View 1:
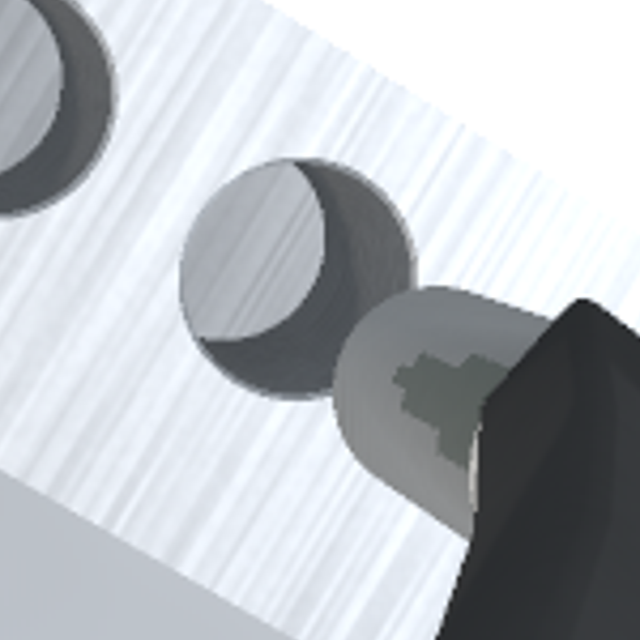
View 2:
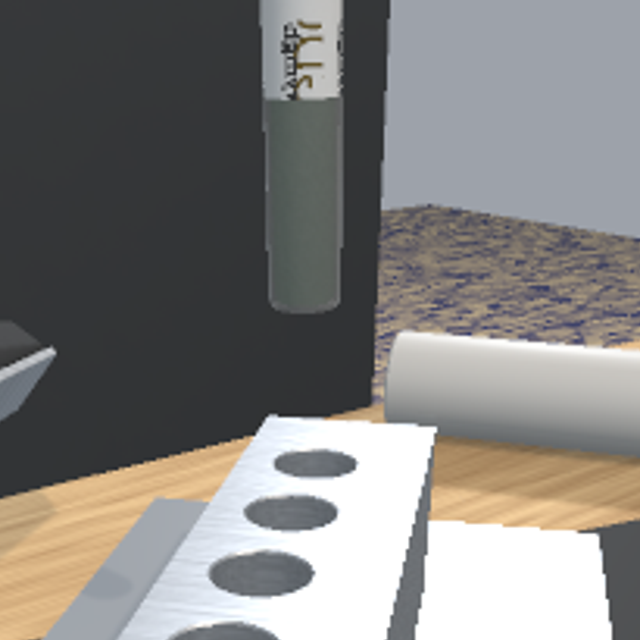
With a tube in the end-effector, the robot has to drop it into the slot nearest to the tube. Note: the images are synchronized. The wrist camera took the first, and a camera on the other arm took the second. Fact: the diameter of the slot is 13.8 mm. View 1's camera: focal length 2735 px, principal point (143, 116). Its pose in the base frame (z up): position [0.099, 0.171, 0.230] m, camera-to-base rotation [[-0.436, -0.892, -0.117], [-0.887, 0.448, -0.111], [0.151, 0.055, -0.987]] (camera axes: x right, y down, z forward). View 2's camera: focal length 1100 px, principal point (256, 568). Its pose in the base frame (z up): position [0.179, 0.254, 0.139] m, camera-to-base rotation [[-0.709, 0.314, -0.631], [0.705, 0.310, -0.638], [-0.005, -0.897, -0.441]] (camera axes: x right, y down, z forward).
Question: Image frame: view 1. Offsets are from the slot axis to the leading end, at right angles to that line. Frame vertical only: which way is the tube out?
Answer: Toward the bottom
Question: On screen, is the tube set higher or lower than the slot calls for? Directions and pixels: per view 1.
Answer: lower
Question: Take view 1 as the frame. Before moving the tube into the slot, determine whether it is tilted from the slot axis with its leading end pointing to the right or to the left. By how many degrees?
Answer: 1° right
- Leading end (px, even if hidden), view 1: (431, 388)
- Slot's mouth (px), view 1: (299, 279)
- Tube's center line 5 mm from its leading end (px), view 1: (457, 401)
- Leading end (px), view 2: (304, 305)
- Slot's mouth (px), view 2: (291, 511)
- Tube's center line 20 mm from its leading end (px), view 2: (303, 152)
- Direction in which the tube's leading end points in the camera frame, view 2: [0.03, 0.88, 0.47]
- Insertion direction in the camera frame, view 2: [0.00, 0.90, 0.44]
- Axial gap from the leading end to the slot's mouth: 31.0 mm
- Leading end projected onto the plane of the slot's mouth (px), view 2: (301, 510)
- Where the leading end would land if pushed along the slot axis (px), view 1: (296, 307)
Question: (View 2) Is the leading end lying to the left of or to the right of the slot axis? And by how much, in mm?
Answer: 1.6 mm right
